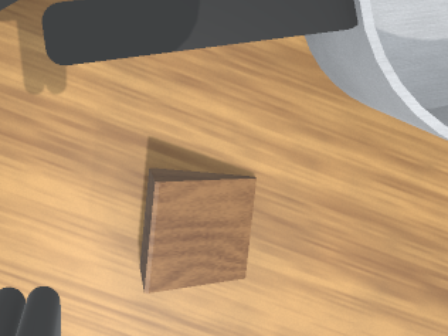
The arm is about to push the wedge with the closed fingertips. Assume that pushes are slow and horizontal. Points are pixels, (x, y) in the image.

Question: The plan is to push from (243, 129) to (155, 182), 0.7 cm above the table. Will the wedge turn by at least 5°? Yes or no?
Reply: Yes
